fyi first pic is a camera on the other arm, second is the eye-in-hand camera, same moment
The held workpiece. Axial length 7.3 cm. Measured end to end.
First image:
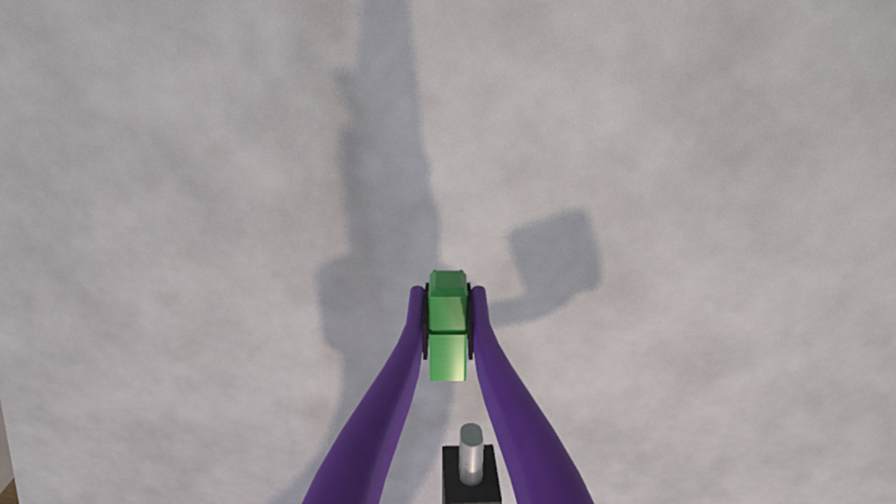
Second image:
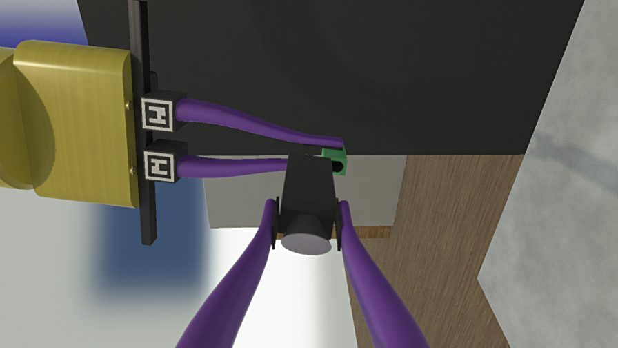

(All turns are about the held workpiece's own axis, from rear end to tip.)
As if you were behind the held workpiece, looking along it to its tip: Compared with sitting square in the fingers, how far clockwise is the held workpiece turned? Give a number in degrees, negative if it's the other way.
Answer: 7
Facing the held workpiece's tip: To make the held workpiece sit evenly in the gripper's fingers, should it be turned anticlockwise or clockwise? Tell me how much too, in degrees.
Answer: clockwise, 7 degrees
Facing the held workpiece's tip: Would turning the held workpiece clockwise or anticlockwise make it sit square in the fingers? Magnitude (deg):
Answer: clockwise, 7 degrees
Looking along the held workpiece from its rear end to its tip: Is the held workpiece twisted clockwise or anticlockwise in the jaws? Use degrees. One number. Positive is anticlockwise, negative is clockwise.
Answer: -7
